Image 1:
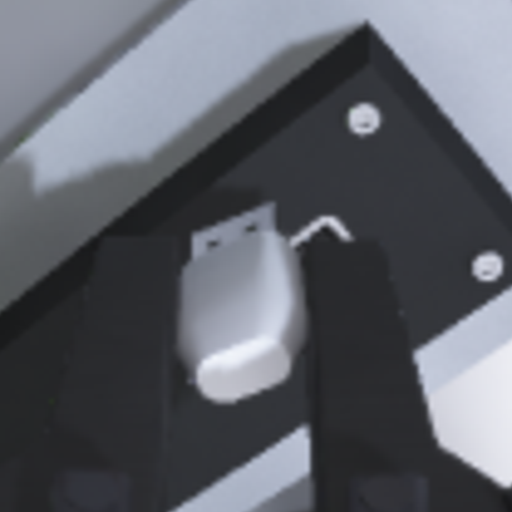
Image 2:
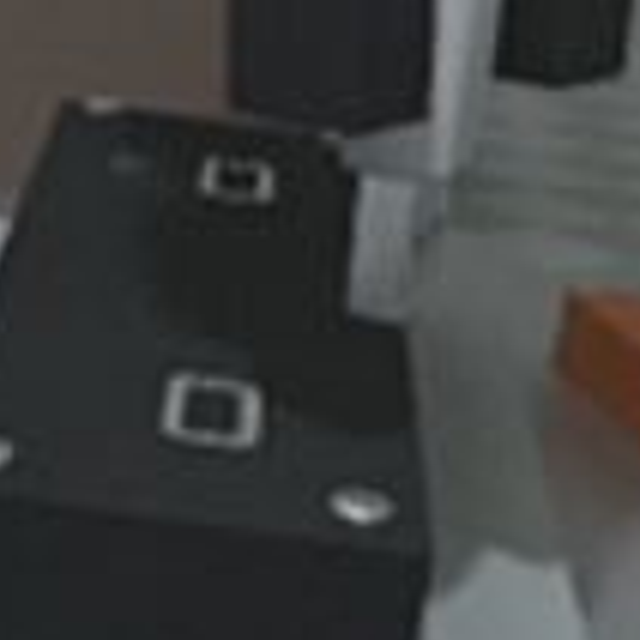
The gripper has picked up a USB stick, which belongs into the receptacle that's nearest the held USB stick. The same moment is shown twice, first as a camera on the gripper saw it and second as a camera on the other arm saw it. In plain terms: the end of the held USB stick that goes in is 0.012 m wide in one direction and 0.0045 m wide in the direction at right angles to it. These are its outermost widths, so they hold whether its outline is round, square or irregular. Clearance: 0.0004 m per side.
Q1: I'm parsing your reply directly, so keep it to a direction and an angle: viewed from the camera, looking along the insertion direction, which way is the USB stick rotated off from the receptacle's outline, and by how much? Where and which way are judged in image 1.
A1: clockwise 17°
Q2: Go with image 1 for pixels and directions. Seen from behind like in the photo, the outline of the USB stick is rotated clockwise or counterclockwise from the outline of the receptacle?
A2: clockwise
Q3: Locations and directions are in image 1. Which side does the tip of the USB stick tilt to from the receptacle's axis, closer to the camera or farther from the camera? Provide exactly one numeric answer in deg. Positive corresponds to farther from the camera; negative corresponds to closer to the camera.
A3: 1
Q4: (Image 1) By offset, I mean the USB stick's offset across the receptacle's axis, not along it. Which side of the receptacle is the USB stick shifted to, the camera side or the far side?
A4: The camera side, 9 mm.
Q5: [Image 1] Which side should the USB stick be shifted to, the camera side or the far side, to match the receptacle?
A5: The far side, 9 mm.
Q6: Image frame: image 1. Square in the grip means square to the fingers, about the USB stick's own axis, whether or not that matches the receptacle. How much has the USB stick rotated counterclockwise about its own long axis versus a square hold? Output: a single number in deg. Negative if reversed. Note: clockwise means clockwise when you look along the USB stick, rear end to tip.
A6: 25
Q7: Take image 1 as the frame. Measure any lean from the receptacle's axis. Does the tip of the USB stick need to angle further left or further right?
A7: Further right
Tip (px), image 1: (238, 232)
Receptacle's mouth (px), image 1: (305, 259)
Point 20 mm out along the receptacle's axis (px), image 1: (299, 328)
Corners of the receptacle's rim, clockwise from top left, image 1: (260, 271), (327, 221), (351, 247), (283, 296)
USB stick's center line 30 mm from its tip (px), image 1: (242, 345)
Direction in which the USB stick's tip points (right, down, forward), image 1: [-0.02, -0.46, 0.89]
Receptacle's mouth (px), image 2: (212, 410)
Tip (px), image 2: (392, 296)
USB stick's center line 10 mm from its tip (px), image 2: (407, 177)
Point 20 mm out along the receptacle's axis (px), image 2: (249, 175)
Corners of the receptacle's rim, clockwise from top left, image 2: (184, 382), (245, 390), (242, 440), (177, 431)
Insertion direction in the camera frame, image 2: [-0.11, 0.91, 0.41]
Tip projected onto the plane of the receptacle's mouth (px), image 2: (368, 431)
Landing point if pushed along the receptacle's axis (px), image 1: (245, 196)
